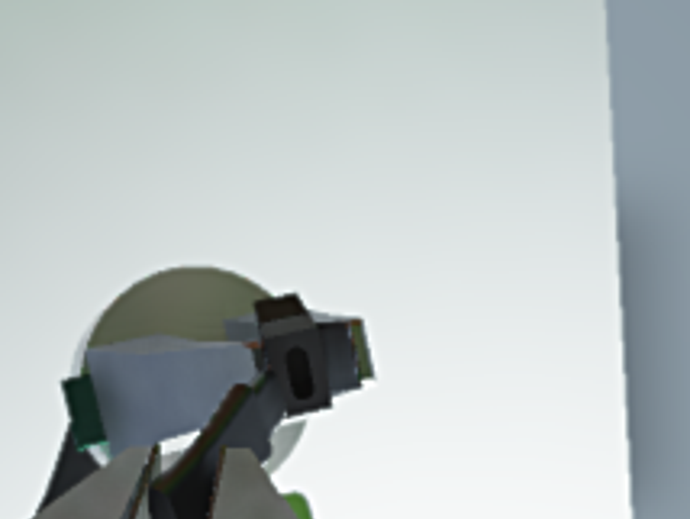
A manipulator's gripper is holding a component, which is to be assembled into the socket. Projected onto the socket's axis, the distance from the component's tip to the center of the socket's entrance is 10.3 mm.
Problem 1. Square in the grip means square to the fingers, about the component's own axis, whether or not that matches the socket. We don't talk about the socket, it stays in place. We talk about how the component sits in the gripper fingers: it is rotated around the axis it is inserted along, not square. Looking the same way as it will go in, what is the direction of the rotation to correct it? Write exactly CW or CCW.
CW

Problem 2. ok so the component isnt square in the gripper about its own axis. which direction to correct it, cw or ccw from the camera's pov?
cw

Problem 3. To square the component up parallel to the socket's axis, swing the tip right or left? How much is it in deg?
left, 21°

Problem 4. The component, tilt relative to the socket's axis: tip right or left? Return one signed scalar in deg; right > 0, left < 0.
+21

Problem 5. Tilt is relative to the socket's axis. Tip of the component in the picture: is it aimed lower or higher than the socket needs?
higher

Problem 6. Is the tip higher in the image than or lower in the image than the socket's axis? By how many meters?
lower, 0.0017 m

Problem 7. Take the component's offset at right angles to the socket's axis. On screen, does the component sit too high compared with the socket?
No

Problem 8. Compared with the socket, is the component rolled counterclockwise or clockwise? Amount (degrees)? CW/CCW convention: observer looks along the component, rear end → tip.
counterclockwise, 4°
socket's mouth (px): (299, 373)
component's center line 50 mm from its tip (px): (188, 504)
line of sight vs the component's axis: 28°
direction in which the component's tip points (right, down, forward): [0.29, -0.44, 0.85]
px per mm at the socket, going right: 4.5
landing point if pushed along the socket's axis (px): (268, 381)
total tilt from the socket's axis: 23°
